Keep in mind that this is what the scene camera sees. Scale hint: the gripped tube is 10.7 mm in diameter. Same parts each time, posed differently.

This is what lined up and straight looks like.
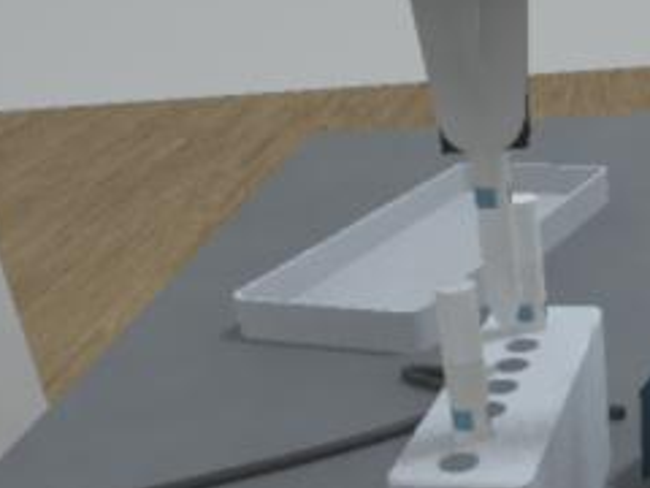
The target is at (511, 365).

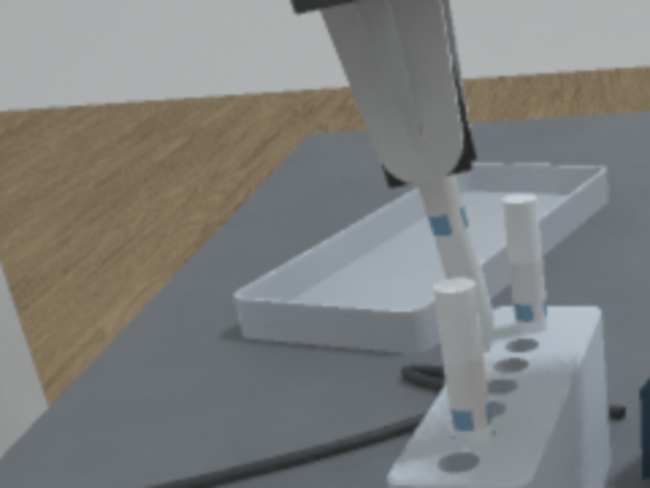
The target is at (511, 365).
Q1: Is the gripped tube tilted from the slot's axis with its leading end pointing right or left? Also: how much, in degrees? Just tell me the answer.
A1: right, 9°
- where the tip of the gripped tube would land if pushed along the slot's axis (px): (488, 367)
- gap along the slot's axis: 5 mm

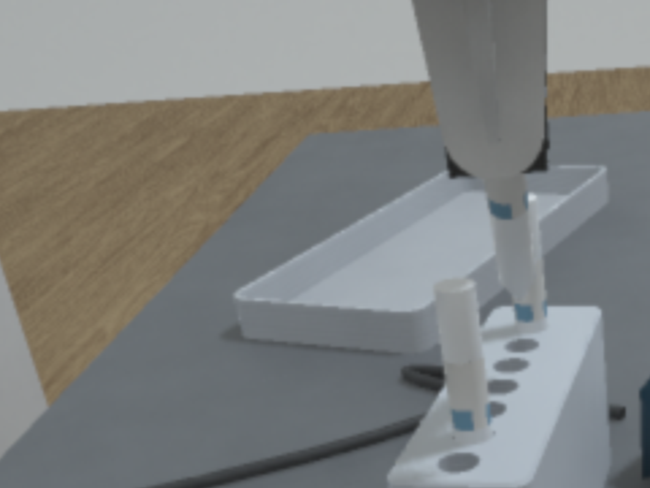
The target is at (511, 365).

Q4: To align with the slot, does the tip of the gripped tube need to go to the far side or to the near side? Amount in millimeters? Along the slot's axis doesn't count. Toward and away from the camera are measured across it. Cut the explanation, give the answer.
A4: far side, 5 mm

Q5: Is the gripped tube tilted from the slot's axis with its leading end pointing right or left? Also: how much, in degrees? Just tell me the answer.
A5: right, 1°
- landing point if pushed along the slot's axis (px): (527, 370)
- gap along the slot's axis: 23 mm

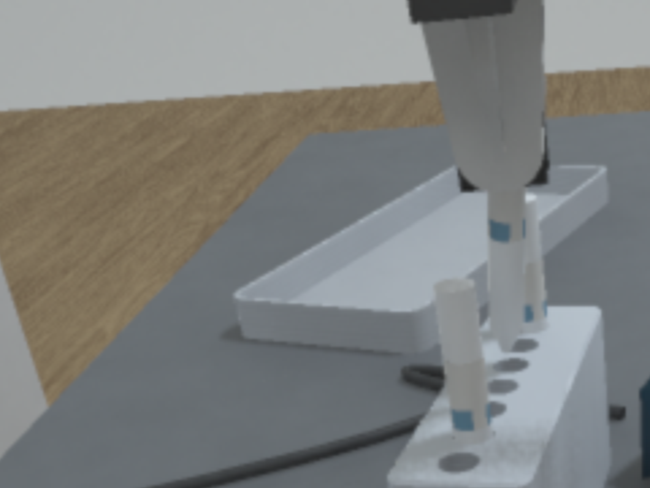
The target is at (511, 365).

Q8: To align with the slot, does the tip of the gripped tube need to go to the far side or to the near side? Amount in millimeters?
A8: near side, 2 mm

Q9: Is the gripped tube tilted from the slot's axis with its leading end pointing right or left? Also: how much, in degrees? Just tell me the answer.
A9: left, 6°
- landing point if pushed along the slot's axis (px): (507, 363)
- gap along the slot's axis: 4 mm

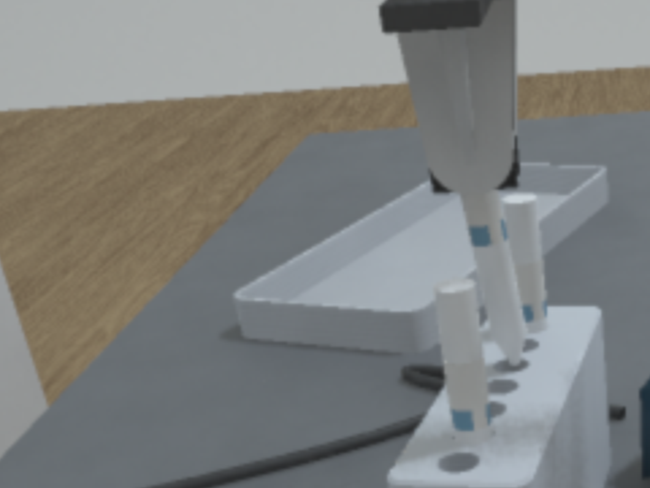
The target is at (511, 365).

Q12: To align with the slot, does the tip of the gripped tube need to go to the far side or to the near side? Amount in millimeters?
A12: far side, 1 mm

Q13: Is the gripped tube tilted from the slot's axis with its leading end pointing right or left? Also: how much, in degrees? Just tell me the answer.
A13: right, 6°
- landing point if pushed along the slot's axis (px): (515, 366)
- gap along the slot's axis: 1 mm
